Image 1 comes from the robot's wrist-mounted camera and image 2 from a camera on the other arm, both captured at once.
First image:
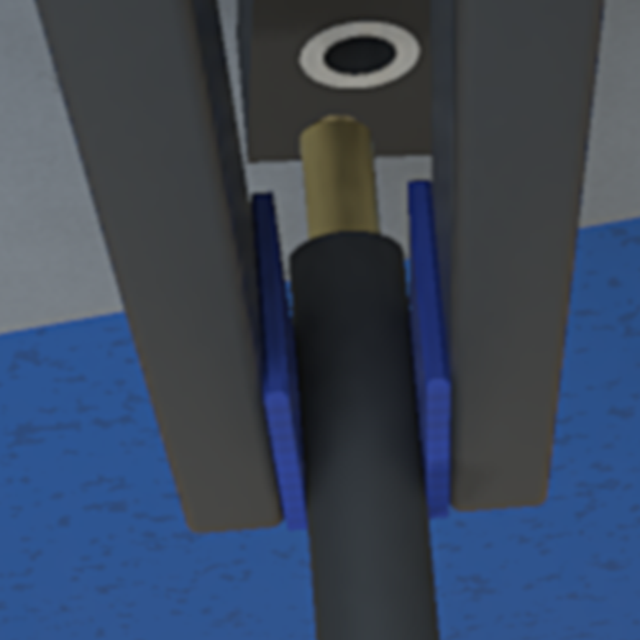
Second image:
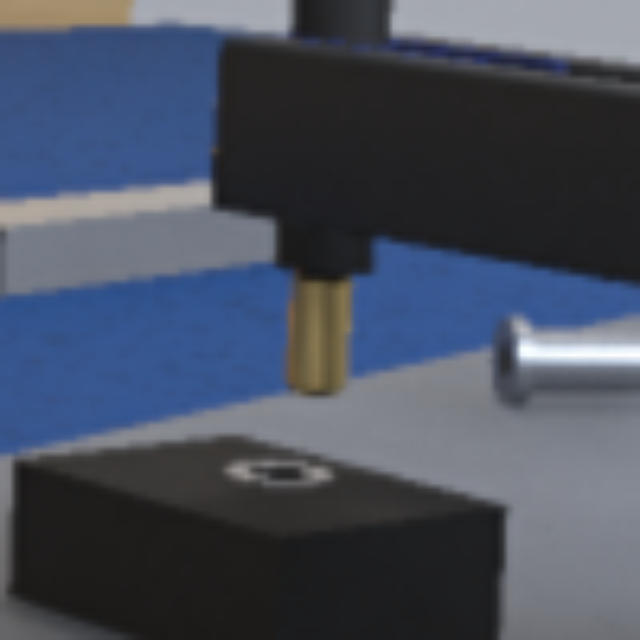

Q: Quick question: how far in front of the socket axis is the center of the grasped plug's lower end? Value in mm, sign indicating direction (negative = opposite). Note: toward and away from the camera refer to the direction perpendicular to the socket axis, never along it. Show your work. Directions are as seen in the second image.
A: The second image: leading end at [314, 393], socket at [279, 473]
The first image: leading end at [335, 129], socket at [359, 55]
Let g be the gap along the axis, d the offset away from the second image's camera, and s the offset to the right in the second image
s ≈ 2.7 mm
In the second image it looks 7.1 mm out along the axis: 0.98 g + 0.19 d = 7.1
In the first image it looks -2.4 mm across the axis (right is positive): -0.75 d - 0.66 s = -2.4
Solving: g = 7.1 mm, d = 0.8 mm
Answer: -0.8
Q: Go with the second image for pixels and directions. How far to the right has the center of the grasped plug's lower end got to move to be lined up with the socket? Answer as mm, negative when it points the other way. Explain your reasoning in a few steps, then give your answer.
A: Leading end at [314, 393], socket at [279, 473]
Gap along the axis ≈ 7.1 mm
Pushed straight in, it lands at [310, 472]
Its miss has a component of 30.6 px to the right
Scale that way ≈ 11.4 px/mm
Offset = 30.6 / 11.4 = 2.7 mm
Answer: -2.7
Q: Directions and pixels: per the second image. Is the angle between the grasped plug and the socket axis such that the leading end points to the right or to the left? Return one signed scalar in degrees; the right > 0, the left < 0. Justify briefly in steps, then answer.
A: Leading end at [314, 393]
30 mm back along its center line: [338, 52]
If it were straight, that would be at [331, 52]
The difference has a component of 6.6 px to the right
At about 11.52 px/mm, that's 6.6 / 11.52 = 0.6 mm
Its rear end leans asin(0.6 / 30) = 1° that way, so its leading end points to the left
Answer: -1
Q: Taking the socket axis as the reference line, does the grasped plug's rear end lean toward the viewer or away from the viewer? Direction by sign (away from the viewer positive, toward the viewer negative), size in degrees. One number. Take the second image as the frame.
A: 0
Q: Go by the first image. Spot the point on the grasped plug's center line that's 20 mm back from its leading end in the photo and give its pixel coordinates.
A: [355, 368]
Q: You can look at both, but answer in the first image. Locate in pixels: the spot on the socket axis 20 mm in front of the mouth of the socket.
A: [384, 288]
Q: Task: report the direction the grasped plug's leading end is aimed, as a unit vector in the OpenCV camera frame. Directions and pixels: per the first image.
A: [-0.08, -0.94, 0.32]
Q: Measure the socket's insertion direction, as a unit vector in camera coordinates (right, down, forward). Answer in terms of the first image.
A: [-0.10, -0.95, 0.31]
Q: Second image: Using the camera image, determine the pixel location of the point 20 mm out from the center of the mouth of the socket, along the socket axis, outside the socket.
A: [291, 246]
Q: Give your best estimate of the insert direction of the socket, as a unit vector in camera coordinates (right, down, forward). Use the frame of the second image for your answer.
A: [-0.05, 0.99, 0.10]
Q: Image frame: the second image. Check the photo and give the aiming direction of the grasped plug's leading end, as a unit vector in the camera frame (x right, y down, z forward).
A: [-0.07, 0.99, 0.10]
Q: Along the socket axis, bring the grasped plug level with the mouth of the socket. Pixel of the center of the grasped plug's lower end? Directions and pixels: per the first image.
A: [327, 48]
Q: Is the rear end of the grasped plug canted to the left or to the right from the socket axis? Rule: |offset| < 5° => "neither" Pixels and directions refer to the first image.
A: neither
